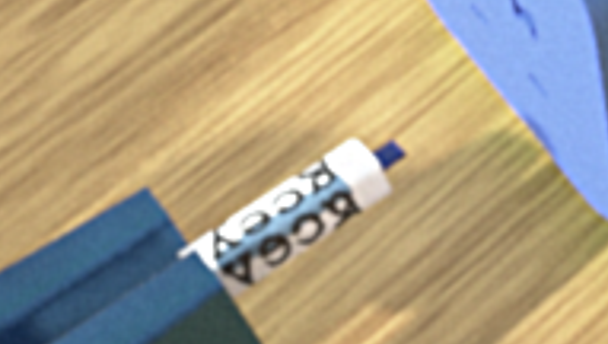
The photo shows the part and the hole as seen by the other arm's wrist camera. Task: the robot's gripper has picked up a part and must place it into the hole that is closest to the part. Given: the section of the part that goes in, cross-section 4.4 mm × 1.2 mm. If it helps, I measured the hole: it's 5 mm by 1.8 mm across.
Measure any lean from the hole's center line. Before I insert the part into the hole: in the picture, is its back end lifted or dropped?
Dropped
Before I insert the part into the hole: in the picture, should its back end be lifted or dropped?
Lifted
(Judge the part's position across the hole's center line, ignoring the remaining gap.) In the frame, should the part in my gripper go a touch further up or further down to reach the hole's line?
down
